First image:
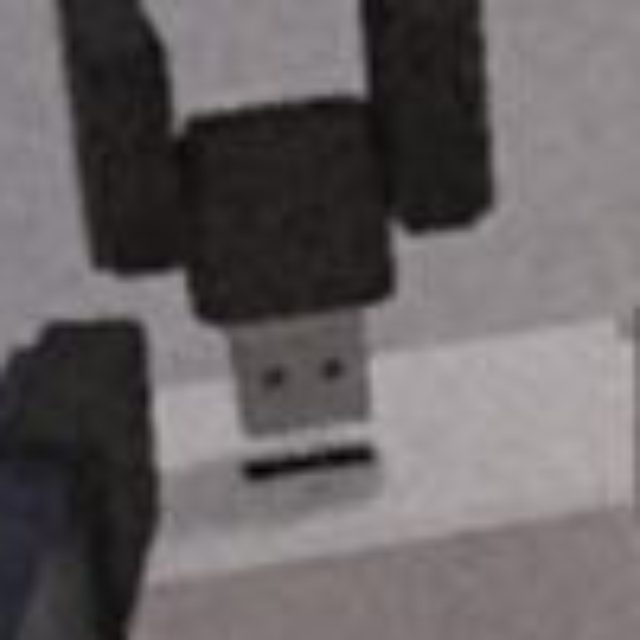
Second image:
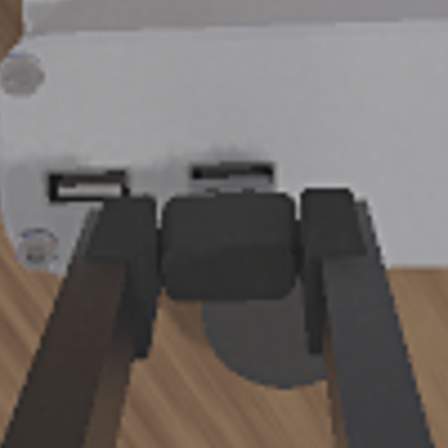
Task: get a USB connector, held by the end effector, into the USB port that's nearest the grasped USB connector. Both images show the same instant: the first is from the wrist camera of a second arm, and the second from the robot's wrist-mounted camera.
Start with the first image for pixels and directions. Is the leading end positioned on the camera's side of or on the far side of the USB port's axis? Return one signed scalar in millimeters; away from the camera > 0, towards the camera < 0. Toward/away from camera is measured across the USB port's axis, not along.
0
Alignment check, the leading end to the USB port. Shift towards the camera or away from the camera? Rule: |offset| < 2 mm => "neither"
neither
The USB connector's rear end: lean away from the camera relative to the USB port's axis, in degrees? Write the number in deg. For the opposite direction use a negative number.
-0.2
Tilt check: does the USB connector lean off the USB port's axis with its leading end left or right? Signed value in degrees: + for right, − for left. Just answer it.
-0.1
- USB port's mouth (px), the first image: (309, 463)
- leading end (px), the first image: (304, 421)
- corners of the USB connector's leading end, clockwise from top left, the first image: (236, 421), (363, 401), (373, 421), (244, 441)
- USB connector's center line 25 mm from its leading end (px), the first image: (280, 165)
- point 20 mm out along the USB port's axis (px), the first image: (289, 263)
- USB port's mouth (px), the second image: (231, 182)
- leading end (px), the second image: (231, 191)
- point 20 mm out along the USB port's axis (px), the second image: (229, 231)
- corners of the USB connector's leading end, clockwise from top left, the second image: (189, 178), (271, 176), (272, 205), (191, 207)
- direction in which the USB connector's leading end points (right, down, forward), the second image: [0.02, -0.29, 0.96]
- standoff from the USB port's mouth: 4 mm
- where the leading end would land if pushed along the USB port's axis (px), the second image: (231, 182)
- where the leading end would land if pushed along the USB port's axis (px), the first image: (309, 463)
